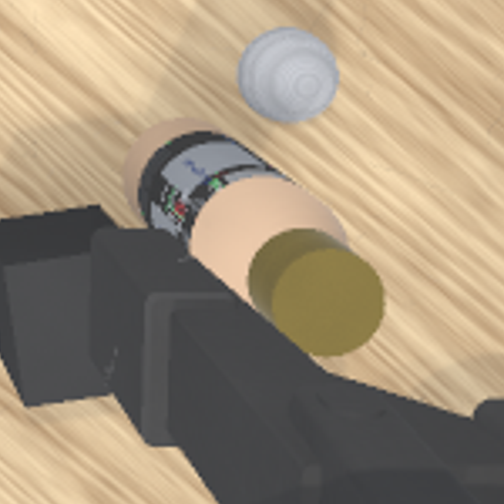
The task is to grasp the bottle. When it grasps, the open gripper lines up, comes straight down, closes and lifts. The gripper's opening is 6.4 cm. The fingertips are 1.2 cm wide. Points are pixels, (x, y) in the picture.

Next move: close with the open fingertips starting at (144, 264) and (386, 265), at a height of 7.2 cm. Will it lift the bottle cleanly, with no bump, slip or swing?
Yes.
